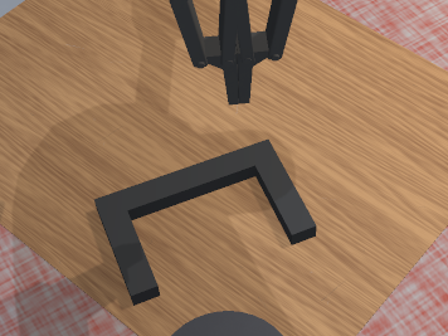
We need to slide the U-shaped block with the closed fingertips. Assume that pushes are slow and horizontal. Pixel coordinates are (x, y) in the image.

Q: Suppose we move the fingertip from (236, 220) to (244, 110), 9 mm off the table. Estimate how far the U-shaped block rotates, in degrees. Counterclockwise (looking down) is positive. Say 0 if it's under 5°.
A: 30
